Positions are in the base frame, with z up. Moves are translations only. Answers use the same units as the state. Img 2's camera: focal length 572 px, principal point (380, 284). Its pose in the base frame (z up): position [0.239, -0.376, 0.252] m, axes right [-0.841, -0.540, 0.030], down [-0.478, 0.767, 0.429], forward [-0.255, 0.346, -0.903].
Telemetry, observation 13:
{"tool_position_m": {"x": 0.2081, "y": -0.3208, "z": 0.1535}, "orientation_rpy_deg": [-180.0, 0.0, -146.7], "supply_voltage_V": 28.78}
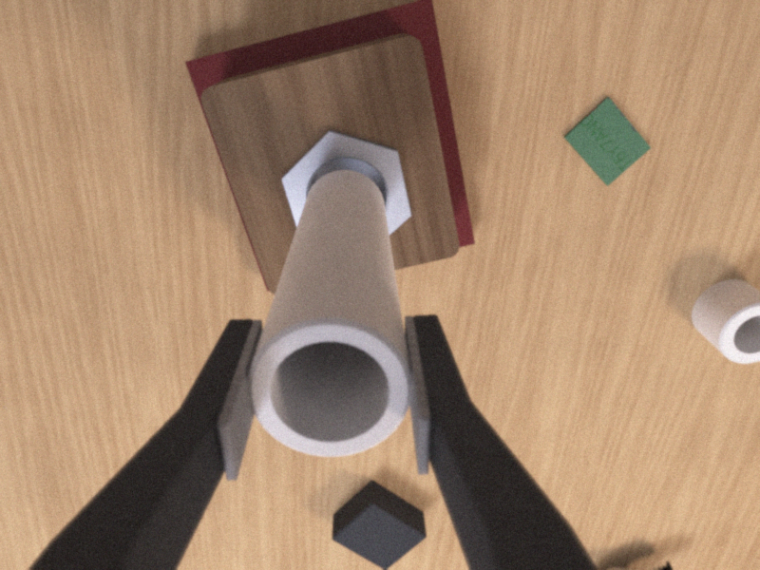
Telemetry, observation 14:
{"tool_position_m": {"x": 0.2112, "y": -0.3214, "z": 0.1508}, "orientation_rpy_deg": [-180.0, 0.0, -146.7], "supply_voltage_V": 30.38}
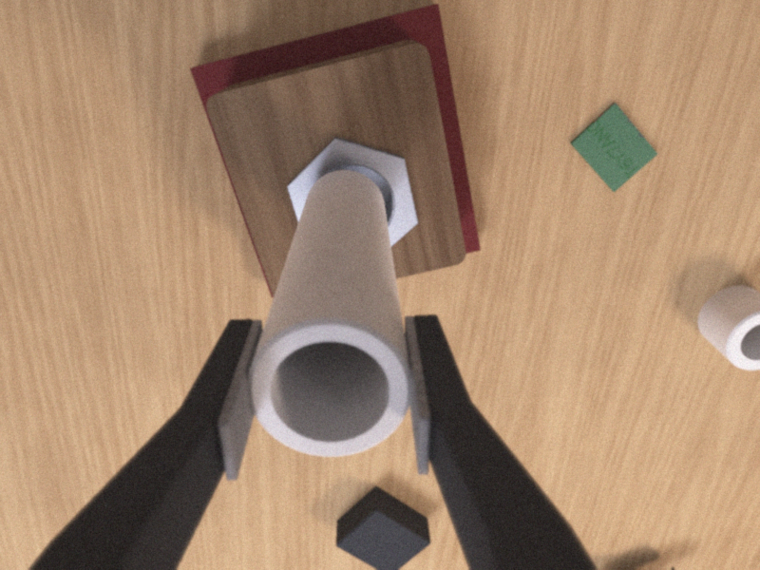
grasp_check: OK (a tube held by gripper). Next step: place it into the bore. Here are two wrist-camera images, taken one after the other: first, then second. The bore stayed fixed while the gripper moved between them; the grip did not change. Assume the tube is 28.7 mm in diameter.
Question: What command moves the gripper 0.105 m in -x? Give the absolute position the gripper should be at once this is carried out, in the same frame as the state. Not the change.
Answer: {"x": 0.1062, "y": -0.3214, "z": 0.1508}
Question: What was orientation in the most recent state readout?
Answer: [-180.0, 0.0, -146.7]
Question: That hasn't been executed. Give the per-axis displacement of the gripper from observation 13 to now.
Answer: {"x": 0.0031, "y": -0.0006, "z": -0.0027}
